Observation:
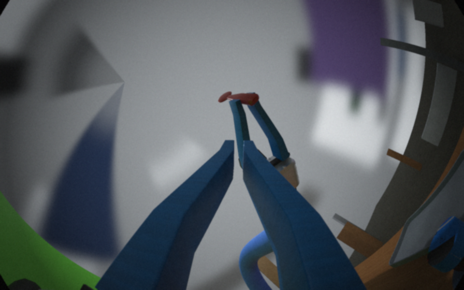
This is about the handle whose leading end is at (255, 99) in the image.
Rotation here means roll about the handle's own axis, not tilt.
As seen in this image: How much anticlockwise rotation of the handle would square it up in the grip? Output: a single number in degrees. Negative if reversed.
-20.1
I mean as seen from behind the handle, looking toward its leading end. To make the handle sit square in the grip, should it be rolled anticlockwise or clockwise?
Anticlockwise
